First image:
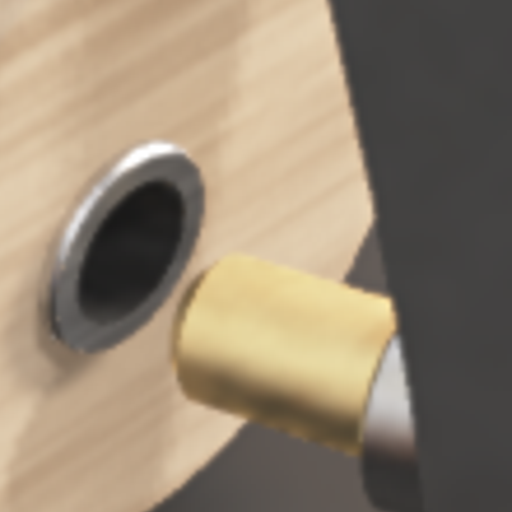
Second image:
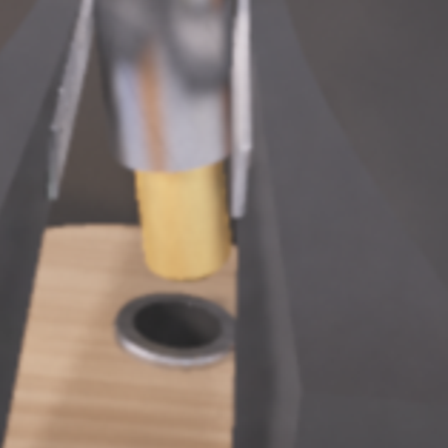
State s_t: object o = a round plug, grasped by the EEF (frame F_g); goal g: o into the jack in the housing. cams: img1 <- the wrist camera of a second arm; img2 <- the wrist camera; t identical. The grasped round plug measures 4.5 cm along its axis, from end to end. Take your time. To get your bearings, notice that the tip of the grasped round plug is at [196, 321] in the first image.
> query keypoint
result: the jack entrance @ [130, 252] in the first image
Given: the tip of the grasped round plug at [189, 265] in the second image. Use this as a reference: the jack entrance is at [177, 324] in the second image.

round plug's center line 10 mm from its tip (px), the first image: [354, 372]
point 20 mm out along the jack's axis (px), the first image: [406, 411]
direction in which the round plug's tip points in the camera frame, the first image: [-0.83, -0.33, 0.45]
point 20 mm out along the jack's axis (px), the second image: [197, 134]
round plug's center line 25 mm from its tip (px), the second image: [164, 34]
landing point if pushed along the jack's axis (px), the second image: [184, 317]
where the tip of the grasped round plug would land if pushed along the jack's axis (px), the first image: [121, 277]

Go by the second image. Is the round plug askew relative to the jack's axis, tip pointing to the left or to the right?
right

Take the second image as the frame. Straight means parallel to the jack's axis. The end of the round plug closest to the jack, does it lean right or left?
It leans right.

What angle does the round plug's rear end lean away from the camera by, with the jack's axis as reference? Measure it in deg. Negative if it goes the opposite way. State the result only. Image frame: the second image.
-5

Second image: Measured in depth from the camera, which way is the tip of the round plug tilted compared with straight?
Away from the camera

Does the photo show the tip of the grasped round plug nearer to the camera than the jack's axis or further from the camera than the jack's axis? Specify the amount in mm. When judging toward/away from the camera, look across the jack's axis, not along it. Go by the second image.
further, 1 mm

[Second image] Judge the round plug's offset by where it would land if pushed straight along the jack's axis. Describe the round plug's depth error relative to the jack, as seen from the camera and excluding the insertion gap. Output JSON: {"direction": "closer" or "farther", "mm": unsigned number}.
{"direction": "farther", "mm": 1}
